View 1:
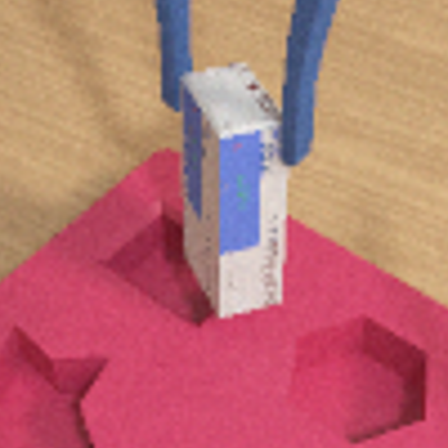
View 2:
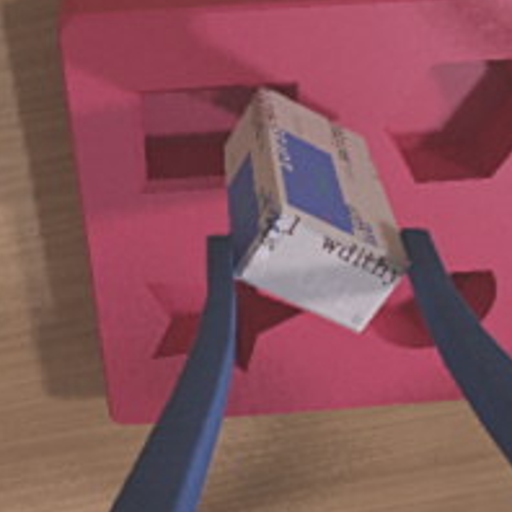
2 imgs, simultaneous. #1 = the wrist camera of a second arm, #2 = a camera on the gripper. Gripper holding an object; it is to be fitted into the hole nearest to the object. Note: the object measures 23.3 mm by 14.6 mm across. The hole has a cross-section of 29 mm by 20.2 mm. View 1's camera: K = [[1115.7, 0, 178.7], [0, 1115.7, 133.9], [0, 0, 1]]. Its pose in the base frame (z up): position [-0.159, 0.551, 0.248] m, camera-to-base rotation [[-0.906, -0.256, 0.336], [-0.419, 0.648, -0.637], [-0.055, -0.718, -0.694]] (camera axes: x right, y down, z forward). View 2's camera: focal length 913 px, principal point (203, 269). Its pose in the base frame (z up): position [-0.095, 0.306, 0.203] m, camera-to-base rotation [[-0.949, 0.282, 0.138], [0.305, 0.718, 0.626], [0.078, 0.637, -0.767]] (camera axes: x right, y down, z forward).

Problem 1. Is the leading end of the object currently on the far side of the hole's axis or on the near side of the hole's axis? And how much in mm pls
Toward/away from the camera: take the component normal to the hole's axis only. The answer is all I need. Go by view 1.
Near side, 9.6 mm
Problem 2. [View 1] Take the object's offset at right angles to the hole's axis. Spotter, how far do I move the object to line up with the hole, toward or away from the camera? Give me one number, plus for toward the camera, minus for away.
-9.6 mm
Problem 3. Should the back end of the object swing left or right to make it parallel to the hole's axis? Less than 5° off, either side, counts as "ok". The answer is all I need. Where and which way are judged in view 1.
ok
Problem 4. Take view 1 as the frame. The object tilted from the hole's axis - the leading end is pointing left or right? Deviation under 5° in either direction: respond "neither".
neither
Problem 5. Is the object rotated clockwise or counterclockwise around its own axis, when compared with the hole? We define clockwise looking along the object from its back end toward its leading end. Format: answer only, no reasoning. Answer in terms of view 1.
Clockwise
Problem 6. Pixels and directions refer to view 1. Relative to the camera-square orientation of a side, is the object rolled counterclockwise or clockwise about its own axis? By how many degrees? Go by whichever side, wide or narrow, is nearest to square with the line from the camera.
Counterclockwise, 22°
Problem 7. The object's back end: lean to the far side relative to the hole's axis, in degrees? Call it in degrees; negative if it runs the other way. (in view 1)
+9
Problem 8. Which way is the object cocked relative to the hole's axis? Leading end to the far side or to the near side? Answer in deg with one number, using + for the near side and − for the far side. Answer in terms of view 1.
+9
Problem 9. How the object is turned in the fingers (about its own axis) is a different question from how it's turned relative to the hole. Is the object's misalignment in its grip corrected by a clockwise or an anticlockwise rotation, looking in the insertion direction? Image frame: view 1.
Anticlockwise
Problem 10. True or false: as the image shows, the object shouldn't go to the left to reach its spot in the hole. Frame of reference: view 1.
False
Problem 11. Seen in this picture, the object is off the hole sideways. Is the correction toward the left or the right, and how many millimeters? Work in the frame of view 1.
Toward the left, 11.9 mm
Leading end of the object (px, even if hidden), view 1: (230, 279)
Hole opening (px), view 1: (177, 260)
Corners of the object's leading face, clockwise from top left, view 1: (188, 255), (239, 243), (275, 303), (221, 317)
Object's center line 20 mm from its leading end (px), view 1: (231, 210)
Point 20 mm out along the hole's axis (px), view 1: (172, 203)
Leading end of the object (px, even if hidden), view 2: (293, 140)
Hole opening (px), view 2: (215, 139)
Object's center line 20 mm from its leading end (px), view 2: (302, 185)
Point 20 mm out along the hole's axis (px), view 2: (224, 196)
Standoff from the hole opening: 3.9 mm
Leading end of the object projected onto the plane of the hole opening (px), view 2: (290, 130)
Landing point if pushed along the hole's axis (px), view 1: (231, 289)
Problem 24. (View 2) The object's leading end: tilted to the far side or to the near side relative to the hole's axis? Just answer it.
Far side
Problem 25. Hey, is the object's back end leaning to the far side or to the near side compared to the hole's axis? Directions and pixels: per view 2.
Near side
